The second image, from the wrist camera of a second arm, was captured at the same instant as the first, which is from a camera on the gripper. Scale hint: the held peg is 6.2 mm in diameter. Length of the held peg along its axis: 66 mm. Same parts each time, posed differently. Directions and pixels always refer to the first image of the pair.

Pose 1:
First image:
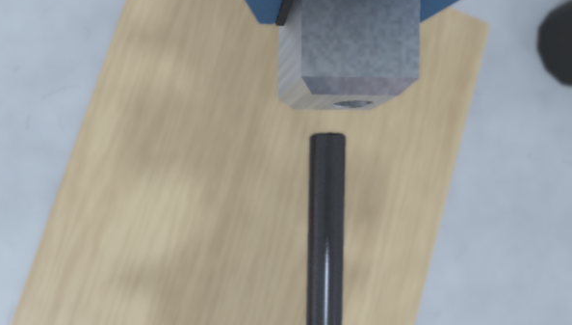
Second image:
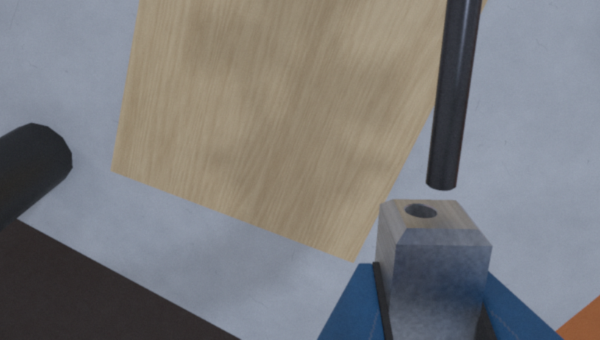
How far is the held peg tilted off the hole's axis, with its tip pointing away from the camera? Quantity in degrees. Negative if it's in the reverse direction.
-1
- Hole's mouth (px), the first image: [353, 104]
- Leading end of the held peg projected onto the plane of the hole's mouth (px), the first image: [327, 105]

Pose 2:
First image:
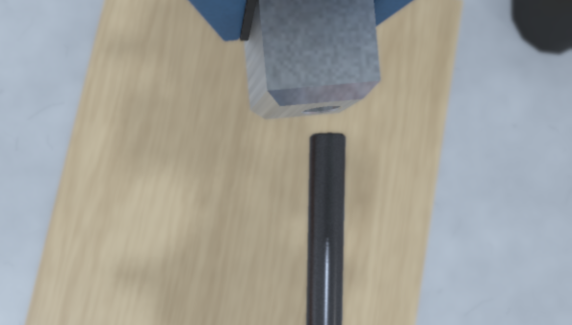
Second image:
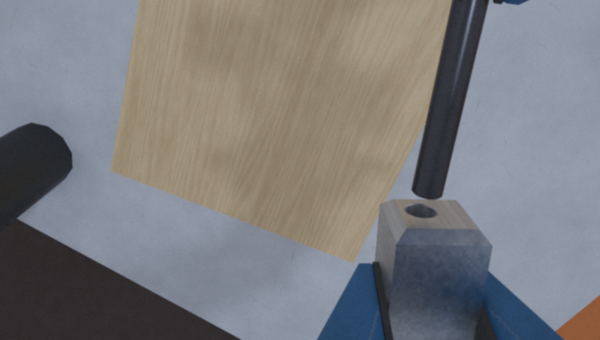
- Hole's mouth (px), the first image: [321, 109]
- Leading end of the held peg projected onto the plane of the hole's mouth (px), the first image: [325, 107]

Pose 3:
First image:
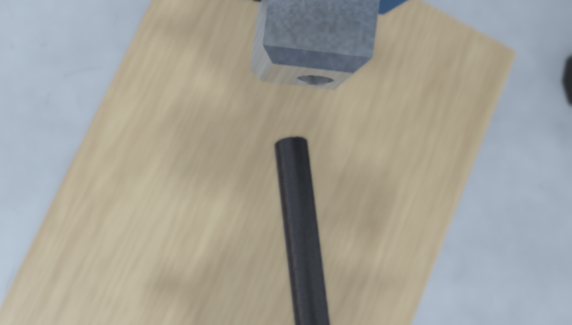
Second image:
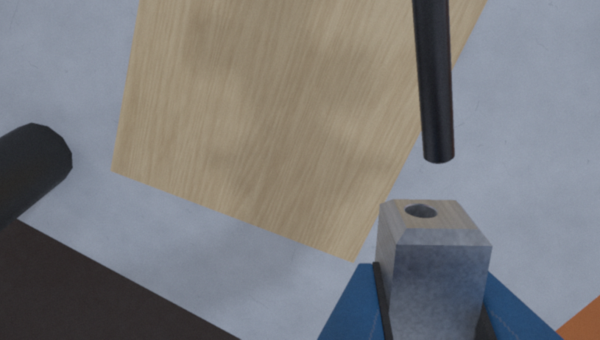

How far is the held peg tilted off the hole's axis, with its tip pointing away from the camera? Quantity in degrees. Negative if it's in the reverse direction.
6
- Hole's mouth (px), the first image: [315, 80]
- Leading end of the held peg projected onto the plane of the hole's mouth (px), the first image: [297, 80]
